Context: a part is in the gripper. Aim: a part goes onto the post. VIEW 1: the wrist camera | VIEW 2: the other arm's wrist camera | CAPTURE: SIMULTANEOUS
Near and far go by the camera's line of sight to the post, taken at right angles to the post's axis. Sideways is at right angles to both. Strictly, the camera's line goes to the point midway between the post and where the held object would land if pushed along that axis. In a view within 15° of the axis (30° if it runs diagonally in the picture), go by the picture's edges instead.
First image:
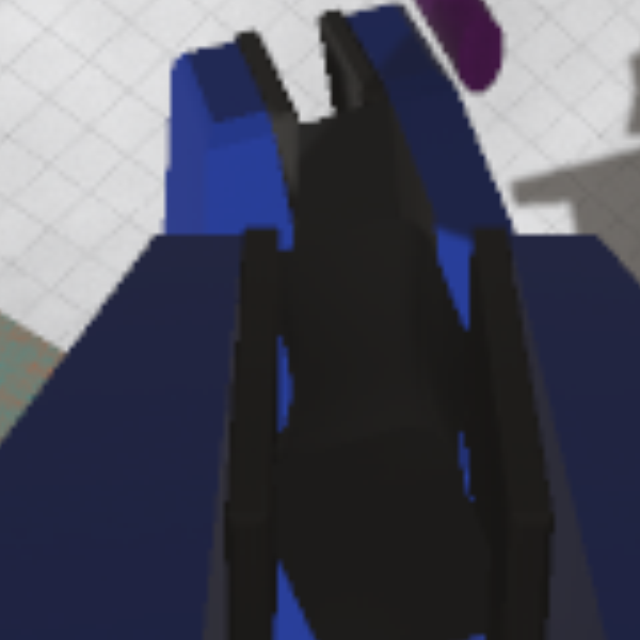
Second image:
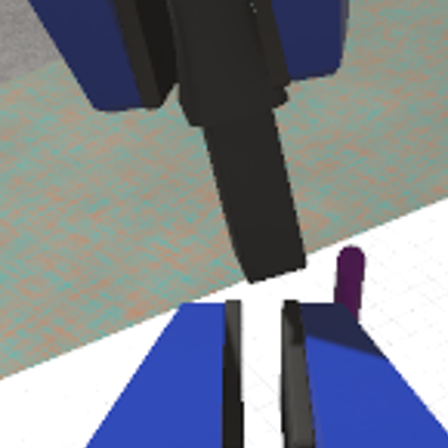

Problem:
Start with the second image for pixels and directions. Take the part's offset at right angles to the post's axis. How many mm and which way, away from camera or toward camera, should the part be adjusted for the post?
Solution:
6.6 mm away from the camera.
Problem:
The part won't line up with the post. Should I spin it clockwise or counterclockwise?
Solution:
Spin it 20° clockwise.
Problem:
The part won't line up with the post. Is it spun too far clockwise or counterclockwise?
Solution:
It's spun 20° too far counterclockwise.
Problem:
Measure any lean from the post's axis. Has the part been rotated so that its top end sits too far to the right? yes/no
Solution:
no
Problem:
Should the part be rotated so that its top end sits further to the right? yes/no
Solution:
yes
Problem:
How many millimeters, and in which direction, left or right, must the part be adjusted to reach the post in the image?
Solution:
11.0 mm, right
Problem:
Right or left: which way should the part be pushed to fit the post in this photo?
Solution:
It should be pushed to the right.
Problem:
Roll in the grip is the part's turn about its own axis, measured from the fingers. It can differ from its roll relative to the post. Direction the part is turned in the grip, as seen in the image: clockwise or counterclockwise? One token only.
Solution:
counterclockwise
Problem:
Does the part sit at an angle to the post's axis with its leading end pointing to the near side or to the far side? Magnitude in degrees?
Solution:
8° to the near side
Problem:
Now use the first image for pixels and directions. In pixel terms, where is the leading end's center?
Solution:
(365, 170)
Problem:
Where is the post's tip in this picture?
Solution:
(481, 55)
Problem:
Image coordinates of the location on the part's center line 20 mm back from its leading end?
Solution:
(371, 308)
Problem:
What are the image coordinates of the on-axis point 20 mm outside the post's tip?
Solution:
(570, 200)
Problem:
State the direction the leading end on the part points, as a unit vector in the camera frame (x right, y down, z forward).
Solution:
[0.00, -0.42, 0.91]
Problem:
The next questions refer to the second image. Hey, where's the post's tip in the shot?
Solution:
(351, 260)
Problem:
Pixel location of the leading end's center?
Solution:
(269, 258)
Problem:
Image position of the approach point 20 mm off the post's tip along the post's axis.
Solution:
(364, 134)
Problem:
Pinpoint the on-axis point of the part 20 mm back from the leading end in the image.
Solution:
(235, 117)
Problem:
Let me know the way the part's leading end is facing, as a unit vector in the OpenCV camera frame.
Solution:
[0.22, 0.90, 0.37]
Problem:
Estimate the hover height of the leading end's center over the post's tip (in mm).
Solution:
4.0
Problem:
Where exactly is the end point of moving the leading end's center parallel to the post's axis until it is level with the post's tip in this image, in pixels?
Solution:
(268, 282)
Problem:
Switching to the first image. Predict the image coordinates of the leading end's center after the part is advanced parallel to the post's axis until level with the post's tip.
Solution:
(352, 141)
